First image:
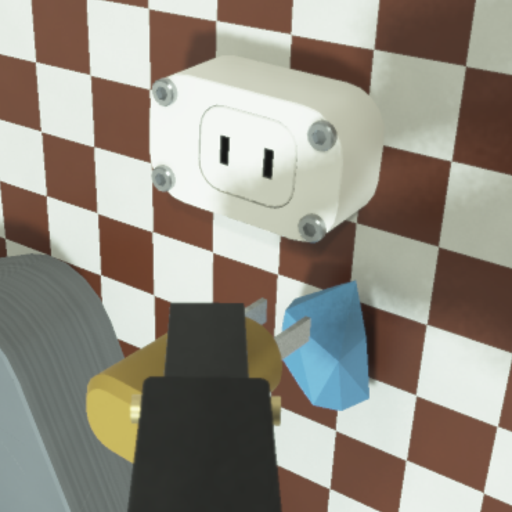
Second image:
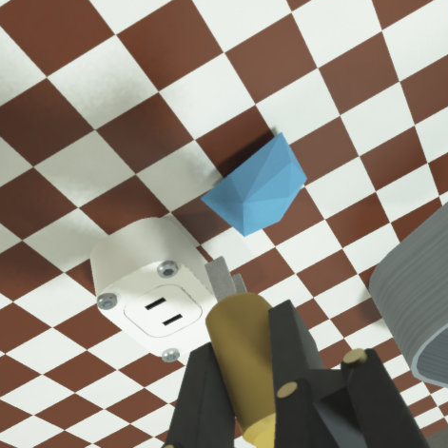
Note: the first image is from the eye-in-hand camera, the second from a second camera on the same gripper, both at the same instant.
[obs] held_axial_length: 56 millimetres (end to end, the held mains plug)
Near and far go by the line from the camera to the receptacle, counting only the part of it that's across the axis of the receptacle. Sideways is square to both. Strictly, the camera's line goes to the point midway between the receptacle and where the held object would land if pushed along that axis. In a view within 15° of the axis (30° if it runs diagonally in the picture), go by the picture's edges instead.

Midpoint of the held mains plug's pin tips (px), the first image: (286, 318)
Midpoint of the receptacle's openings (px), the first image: (245, 156)
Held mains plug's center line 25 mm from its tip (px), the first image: (219, 362)
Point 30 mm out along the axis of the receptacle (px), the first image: (171, 197)
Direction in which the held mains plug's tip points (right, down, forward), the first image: [0.66, -0.37, 0.65]
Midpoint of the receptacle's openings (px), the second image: (164, 312)
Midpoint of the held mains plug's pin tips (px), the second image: (222, 269)
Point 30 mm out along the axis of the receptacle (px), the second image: (182, 384)
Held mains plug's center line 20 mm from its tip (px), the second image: (242, 322)
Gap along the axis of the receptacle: 13.6 mm
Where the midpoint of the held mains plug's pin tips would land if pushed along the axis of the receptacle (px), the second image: (212, 238)
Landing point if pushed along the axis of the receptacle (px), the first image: (314, 295)

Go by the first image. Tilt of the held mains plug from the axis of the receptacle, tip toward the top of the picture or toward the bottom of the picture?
Down

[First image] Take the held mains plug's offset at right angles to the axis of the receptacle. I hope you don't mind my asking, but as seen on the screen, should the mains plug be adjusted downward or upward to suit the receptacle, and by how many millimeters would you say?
Upward, 37.7 mm

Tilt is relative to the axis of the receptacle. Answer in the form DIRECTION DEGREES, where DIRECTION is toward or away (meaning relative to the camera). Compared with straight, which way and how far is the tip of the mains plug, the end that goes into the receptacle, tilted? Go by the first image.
toward 3

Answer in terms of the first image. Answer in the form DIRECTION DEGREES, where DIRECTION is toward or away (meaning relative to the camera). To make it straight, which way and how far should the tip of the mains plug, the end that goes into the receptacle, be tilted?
away 3

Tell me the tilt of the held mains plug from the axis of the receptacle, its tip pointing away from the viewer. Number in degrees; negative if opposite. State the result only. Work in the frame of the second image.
-5

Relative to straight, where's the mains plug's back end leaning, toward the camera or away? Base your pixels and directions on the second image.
It's leaning away from the camera.

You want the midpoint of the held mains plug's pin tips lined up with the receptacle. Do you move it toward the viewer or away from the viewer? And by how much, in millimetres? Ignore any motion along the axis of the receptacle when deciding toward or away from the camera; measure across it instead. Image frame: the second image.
30.8 mm away
